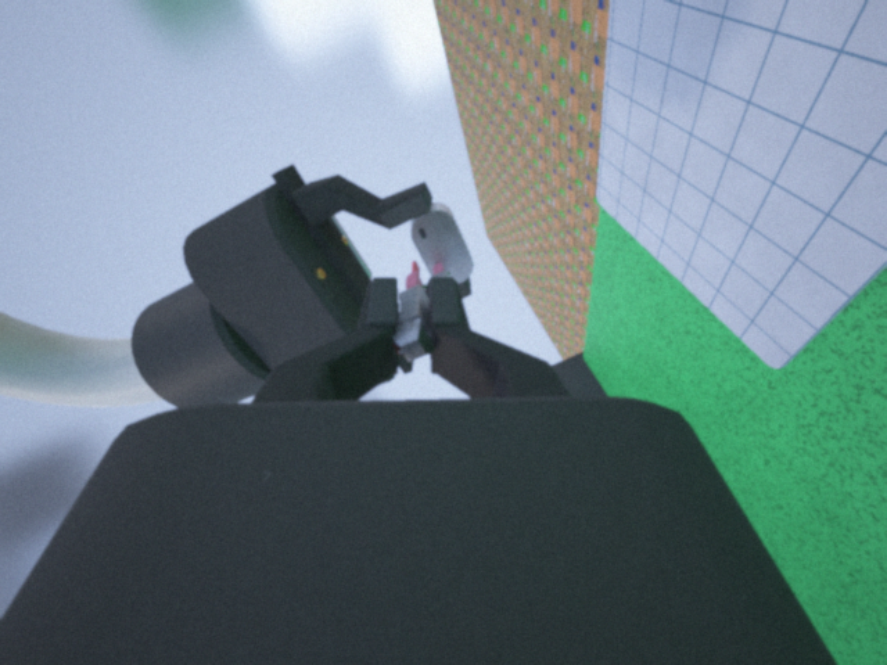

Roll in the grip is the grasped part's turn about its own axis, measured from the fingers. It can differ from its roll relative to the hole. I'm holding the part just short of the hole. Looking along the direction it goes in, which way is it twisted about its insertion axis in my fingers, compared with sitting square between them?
Counterclockwise
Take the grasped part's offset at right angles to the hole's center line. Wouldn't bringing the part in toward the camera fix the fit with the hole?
Yes
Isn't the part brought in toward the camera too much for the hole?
No
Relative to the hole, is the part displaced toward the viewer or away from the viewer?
Away from the viewer
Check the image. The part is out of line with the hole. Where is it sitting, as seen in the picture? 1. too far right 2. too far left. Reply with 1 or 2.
2
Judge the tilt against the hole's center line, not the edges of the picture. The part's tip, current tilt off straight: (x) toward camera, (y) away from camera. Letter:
x
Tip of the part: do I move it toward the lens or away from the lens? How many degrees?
Away from the lens, 3°
